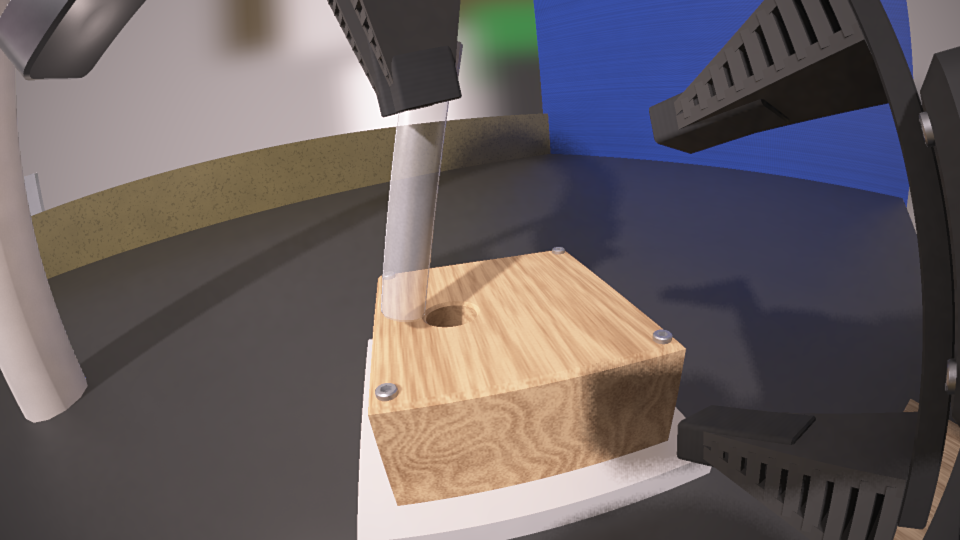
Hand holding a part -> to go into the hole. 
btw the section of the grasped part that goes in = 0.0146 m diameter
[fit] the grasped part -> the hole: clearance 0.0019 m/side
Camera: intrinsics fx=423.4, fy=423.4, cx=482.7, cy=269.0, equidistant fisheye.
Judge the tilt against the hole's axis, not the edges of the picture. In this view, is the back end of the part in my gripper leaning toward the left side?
No
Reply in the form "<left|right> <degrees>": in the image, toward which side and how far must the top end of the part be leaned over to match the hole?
left 13
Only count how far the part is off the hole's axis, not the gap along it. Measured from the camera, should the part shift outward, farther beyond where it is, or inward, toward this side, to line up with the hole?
Outward
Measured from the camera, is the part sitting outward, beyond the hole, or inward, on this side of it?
Inward
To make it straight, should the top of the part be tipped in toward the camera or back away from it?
It should be tipped 3 degrees in toward the camera.
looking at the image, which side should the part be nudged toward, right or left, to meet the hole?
right
